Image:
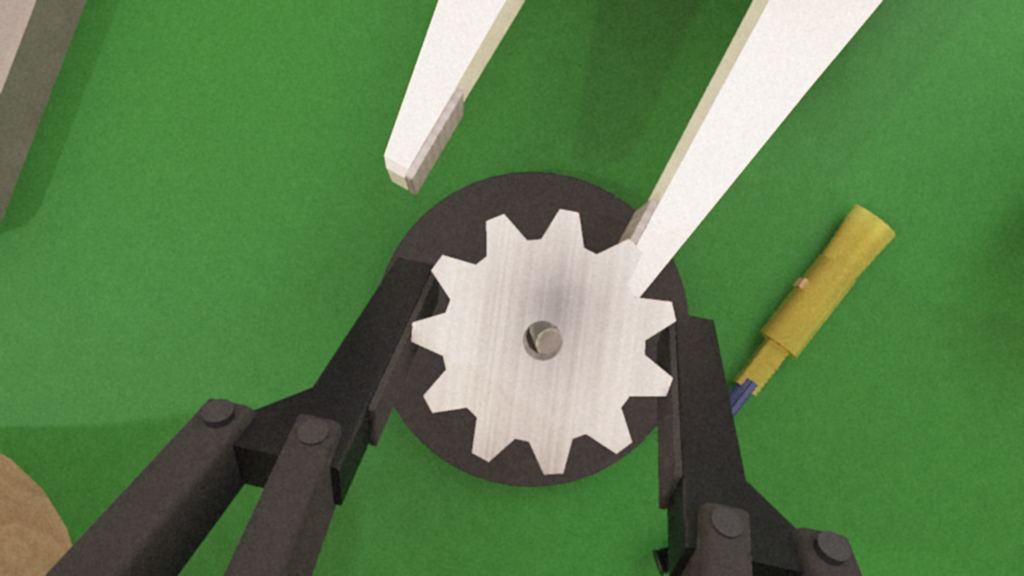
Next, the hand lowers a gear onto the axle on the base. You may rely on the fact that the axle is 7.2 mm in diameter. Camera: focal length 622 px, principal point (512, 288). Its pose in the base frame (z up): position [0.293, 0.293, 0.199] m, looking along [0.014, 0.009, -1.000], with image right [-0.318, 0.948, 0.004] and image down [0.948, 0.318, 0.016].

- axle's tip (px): (551, 343)
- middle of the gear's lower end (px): (543, 336)
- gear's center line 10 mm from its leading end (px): (543, 339)
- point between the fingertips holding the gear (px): (549, 305)
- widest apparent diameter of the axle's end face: 26 px
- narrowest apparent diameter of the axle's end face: 26 px
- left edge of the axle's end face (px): (538, 343)
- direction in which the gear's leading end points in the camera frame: [0.07, 0.02, 1.00]
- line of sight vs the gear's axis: 3.4°
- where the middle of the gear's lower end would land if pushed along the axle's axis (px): (540, 331)
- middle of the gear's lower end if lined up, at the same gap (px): (555, 350)
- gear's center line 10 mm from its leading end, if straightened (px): (546, 341)

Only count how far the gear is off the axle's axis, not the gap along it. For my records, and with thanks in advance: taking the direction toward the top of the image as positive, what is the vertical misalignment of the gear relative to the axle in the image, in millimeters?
+3.0 mm

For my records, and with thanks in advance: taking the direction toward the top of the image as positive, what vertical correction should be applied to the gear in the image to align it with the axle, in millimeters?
-3.0 mm

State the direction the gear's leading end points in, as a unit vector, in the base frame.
[0.01, 0.08, -1.00]

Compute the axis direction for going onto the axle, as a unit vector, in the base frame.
[0.00, 0.00, -1.00]

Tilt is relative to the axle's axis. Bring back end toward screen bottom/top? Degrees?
Toward screen bottom, 2.1°

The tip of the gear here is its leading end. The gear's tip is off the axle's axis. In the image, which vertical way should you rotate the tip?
Up

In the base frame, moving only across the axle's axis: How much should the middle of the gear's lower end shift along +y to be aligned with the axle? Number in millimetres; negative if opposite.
3.3

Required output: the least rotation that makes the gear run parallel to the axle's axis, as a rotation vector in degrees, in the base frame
[-5, 1, 0]

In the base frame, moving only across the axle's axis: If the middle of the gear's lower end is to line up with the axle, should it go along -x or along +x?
+x
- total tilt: 4.7°
